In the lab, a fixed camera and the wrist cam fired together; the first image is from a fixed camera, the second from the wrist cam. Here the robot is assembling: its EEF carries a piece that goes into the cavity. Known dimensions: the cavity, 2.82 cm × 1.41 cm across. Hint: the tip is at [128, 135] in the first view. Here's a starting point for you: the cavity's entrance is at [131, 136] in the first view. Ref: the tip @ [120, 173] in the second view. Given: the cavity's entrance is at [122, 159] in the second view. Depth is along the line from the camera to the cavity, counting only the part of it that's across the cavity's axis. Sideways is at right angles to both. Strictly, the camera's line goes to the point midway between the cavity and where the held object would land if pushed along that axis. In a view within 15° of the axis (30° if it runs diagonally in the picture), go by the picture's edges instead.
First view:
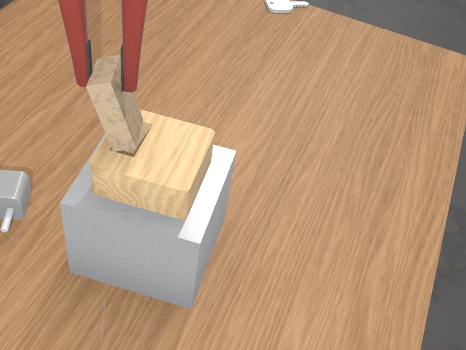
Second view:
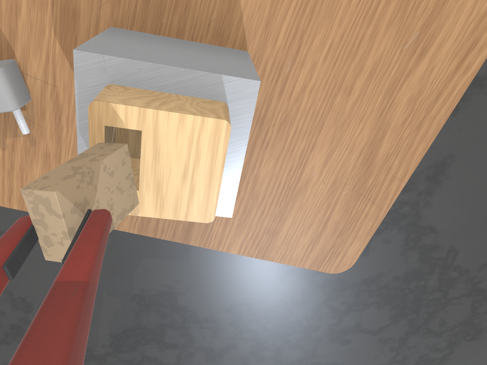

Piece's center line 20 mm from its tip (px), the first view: [116, 104]
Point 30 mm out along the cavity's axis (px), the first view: [131, 93]
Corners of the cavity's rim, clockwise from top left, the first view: [129, 117], [152, 124], [134, 157], [109, 150]
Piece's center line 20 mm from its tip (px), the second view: [90, 197]
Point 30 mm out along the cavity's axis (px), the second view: [104, 200]
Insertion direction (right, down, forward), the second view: [-0.07, -0.51, 0.86]
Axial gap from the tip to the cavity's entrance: 4.7 mm
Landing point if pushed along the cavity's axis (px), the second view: [122, 168]
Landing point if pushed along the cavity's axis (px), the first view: [128, 141]
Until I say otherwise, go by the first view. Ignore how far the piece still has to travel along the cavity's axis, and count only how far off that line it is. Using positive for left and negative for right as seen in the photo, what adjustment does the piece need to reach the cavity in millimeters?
-1.5 mm
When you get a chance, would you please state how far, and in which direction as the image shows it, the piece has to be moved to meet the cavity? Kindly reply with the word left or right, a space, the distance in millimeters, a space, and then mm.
right 1.5 mm
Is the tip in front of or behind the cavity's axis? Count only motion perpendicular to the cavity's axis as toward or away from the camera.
In front
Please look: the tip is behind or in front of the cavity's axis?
In front
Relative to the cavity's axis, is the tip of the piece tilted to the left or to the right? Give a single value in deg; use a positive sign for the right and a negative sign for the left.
+17
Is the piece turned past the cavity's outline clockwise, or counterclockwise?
counterclockwise
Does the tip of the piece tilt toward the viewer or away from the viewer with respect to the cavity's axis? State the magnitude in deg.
8° toward
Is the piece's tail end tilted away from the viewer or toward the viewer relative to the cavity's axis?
Away
